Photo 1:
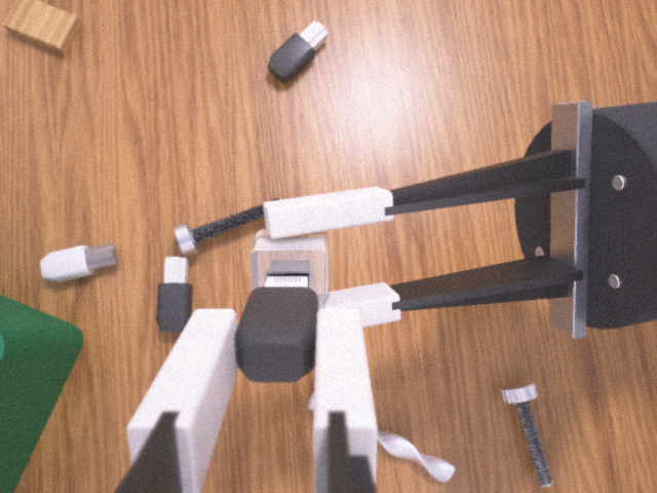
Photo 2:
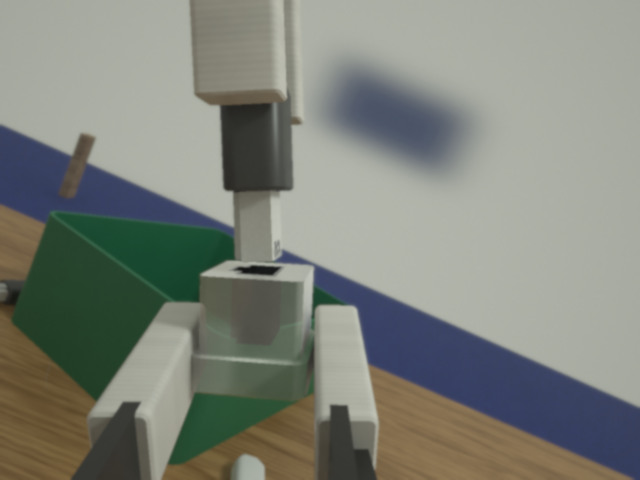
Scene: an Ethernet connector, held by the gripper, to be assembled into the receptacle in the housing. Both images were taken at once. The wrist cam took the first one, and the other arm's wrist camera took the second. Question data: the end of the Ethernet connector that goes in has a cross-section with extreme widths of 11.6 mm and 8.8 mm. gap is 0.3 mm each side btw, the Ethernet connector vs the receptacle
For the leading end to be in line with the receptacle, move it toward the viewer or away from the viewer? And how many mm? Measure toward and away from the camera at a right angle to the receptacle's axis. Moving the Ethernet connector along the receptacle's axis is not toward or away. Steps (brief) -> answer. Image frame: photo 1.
Photo 1: leading end at [288, 287], receptacle at [288, 285]
Photo 2: leading end at [262, 258], receptacle at [261, 270]
Let g be the gap along the axis, d the offset away from photo 1's camera, and s the offset to the right in photo 1
s ≈ 0.0 mm
In photo 1 it looks 0.6 mm out along the axis: 0.31 g + 0.95 d = 0.6
In photo 2 it looks 2.5 mm out along the axis: 0.99 g + 0.06 d - 0.15 s = 2.5
Solving: g = 2.5 mm, d = -0.2 mm
So: 0.2 mm away
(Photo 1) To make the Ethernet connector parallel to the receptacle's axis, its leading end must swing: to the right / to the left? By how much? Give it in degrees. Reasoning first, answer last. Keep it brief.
Leading end at [288, 287]
30 mm back along its center line: [278, 336]
If it were straight, that would be at [280, 327]
The difference has a component of 0.2 px to the left
At about 4.27 px/mm, that's 0.2 / 4.27 = 0.0 mm
Its rear end leans asin(0.0 / 30) = 0° that way
So: 0°
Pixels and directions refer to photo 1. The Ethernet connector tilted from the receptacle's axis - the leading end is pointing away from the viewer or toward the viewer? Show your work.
If it were straight, the Ethernet connector would be seen about 19° from end-on
It's seen about 23° from end-on
Its rear end leans 23 - 19 = 4° away from the viewer, so its leading end points toward the viewer
So: Toward
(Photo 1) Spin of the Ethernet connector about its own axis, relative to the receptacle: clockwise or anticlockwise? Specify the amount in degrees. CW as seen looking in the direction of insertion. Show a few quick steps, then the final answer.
Across its leading end, its midline runs from [268, 287] to [307, 287]
Matched to the receptacle, that would run from [268, 287] to [307, 287]
So it's rolled about 0°
So: 0°
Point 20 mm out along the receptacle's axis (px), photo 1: [283, 309]
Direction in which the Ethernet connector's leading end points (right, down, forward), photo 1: [0.00, -0.30, 0.95]
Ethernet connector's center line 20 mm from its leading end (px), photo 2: [259, 167]
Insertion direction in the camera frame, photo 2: [-0.05, 0.99, 0.09]
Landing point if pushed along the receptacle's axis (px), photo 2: [262, 270]
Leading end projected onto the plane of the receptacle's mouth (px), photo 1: [288, 284]
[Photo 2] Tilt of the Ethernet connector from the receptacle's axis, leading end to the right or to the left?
Right
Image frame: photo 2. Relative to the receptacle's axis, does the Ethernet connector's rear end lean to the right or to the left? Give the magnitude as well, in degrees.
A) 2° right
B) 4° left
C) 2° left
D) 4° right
B
